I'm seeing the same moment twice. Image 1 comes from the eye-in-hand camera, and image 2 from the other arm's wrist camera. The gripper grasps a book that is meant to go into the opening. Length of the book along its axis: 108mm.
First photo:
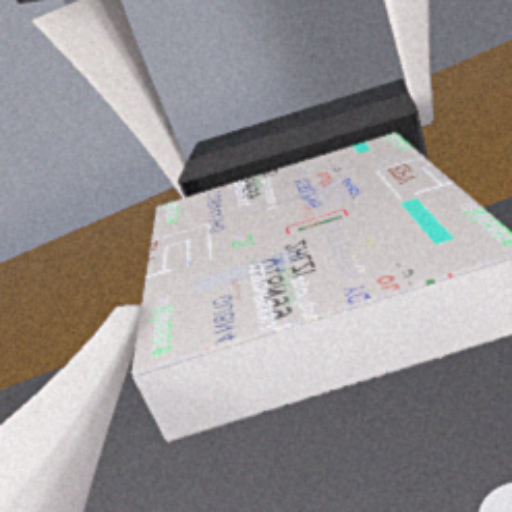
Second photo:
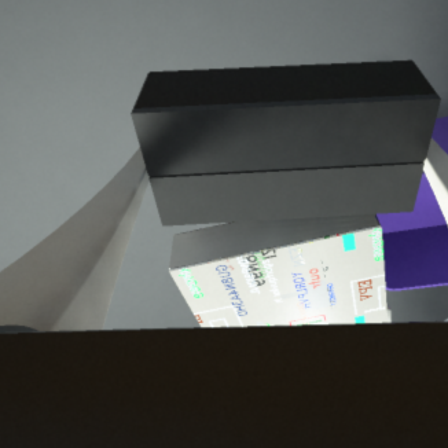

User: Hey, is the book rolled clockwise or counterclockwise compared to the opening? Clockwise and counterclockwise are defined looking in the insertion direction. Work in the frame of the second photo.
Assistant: Clockwise

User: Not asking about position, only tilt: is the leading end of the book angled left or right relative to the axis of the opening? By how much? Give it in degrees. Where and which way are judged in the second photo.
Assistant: 10 deg left

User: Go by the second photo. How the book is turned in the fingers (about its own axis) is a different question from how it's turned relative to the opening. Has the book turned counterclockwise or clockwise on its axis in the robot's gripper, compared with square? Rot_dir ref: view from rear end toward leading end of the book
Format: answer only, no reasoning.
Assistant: Counterclockwise
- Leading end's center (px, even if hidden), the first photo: [284, 196]
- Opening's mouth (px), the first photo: [304, 179]
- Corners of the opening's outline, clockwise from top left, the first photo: [181, 183], [415, 112], [428, 175], [205, 238]
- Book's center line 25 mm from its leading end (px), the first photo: [293, 220]
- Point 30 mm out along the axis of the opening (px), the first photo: [303, 209]
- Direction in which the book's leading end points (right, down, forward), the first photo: [-0.16, -0.50, 0.85]
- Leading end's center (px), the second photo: [271, 230]
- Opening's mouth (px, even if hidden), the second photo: [286, 194]
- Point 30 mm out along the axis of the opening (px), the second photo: [287, 243]
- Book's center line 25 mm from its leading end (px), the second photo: [282, 265]
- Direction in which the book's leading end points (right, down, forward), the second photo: [-0.19, -0.77, -0.61]
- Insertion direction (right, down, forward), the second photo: [-0.02, -0.79, -0.62]
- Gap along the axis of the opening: 18.2 mm
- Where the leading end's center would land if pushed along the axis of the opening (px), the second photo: [270, 199]
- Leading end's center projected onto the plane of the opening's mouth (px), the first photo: [286, 178]

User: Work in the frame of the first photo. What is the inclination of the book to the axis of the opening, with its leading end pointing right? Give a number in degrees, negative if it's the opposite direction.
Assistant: -9

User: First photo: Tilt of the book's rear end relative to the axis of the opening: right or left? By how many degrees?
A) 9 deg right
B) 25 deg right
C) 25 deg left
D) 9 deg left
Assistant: A
